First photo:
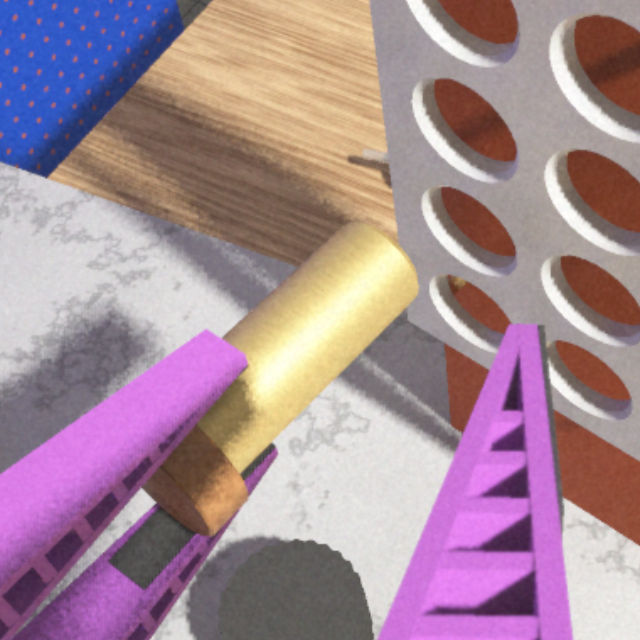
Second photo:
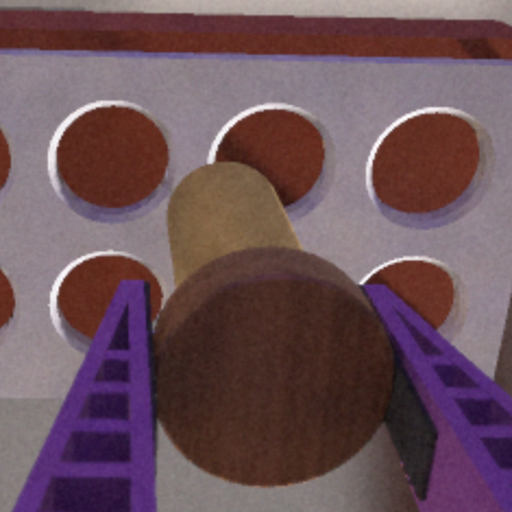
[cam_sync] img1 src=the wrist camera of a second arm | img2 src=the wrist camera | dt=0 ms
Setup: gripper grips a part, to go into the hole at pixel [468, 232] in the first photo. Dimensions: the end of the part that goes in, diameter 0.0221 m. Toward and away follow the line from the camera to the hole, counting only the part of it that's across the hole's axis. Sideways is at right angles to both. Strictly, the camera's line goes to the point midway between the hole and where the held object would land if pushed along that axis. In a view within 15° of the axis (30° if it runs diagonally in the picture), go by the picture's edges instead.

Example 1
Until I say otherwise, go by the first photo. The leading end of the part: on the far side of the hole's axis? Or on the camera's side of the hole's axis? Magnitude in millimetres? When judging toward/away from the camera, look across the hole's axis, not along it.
19.3 mm to the camera's side

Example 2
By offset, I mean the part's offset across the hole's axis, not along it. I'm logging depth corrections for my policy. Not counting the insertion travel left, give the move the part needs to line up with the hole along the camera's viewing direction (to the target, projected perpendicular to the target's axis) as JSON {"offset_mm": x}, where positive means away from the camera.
{"offset_mm": 19.3}

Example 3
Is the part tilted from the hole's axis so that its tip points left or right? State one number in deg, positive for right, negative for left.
2.3

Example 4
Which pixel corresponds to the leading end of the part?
(384, 256)

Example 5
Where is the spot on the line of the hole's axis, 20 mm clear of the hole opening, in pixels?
(418, 286)

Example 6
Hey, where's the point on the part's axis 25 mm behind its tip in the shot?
(305, 332)

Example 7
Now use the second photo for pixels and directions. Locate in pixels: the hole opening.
(112, 163)

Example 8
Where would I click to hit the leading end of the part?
(222, 213)

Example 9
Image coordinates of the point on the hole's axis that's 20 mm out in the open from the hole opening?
(111, 195)

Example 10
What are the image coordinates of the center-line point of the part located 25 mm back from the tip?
(236, 261)

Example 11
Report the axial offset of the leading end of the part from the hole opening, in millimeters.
29.4

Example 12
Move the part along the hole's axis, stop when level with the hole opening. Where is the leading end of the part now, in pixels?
(209, 164)

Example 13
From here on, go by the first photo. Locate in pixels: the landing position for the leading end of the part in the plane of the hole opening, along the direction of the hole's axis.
(465, 172)
